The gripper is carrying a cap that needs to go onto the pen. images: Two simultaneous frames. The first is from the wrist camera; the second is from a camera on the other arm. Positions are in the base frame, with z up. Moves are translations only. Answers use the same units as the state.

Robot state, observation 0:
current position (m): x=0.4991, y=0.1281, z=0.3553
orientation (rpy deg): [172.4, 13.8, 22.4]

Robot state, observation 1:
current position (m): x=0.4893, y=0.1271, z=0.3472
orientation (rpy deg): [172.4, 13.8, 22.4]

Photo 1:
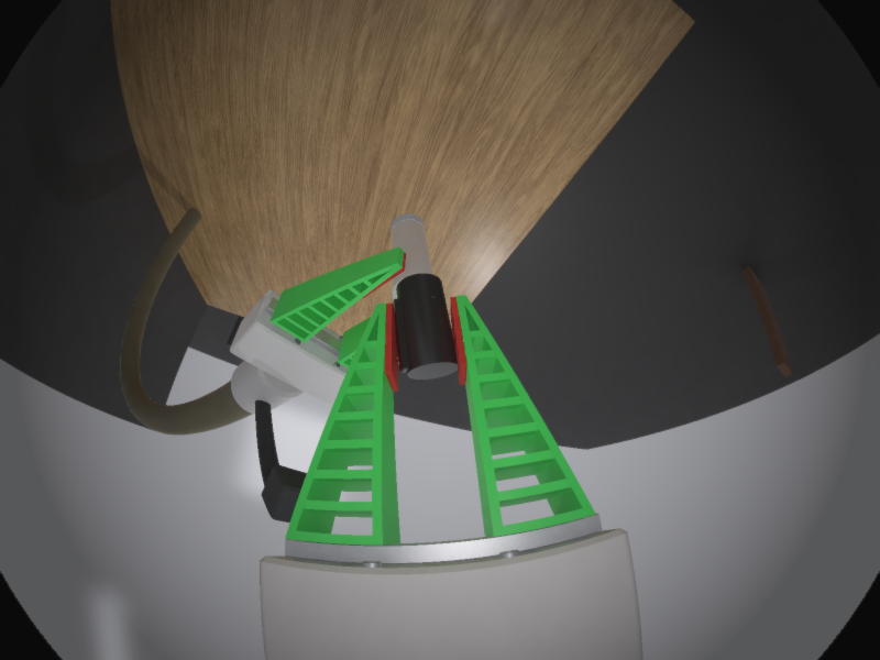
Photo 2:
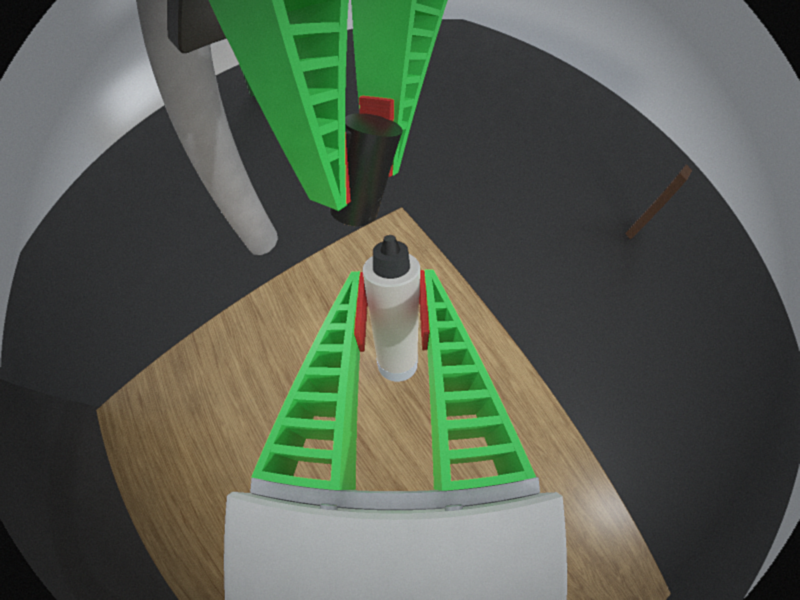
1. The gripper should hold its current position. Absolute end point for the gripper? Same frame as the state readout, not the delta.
x=0.4893, y=0.1271, z=0.3472
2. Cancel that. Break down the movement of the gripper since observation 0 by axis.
x=-0.0098, y=-0.0010, z=-0.0081
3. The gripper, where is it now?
x=0.4893, y=0.1271, z=0.3472
